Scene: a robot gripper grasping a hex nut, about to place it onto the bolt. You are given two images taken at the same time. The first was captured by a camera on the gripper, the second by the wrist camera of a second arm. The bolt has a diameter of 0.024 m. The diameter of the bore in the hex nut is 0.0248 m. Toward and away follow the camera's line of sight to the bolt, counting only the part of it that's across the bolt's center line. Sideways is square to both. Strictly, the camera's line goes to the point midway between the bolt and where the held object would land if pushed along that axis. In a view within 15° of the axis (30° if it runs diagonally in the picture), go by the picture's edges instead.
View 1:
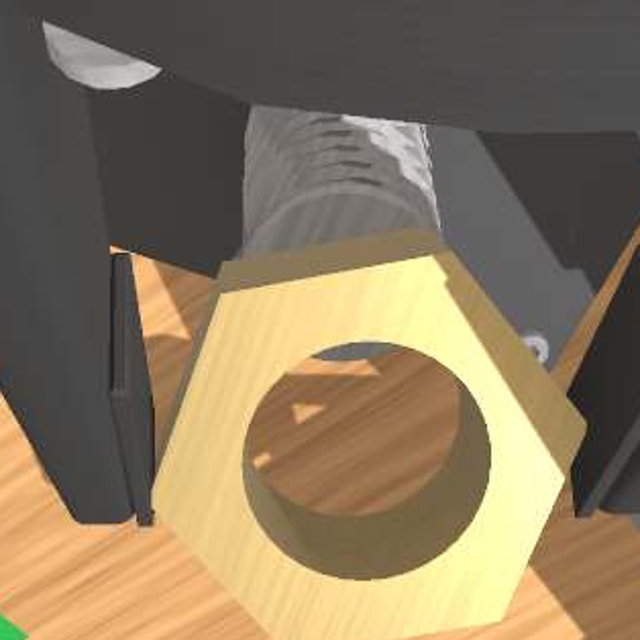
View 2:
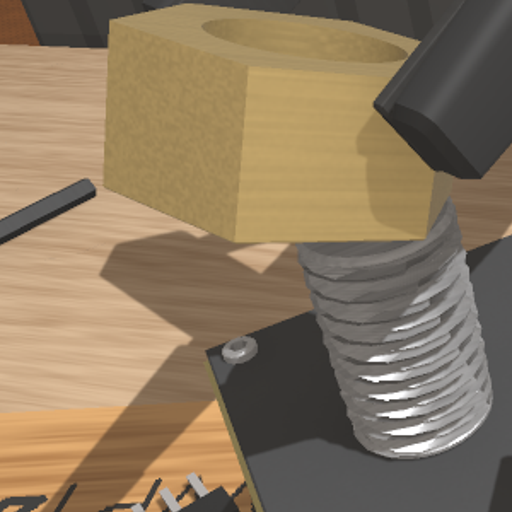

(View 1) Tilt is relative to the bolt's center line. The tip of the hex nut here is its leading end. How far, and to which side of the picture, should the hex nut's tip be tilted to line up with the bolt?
4° to the right
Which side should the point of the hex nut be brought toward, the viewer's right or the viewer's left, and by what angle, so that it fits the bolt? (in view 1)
The viewer's right, 4°
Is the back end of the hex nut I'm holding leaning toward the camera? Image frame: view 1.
Yes.
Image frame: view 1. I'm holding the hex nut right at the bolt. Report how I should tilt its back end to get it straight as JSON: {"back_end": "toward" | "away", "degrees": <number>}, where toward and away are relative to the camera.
{"back_end": "away", "degrees": 22}
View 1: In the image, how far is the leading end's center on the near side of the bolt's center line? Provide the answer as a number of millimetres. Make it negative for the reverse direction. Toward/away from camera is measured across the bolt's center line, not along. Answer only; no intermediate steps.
-11
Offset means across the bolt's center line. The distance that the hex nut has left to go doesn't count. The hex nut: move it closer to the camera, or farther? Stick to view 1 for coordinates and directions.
Closer
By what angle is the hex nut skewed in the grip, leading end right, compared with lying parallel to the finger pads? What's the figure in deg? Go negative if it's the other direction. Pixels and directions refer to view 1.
0
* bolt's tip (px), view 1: [343, 280]
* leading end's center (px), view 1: [350, 412]
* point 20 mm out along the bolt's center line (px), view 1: [349, 382]
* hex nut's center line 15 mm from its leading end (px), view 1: [361, 449]
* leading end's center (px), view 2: [294, 190]
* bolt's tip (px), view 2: [373, 214]
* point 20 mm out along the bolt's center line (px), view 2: [340, 91]
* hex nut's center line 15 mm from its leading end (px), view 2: [304, 81]
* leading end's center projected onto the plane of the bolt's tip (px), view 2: [313, 252]
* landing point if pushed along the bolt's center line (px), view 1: [347, 361]
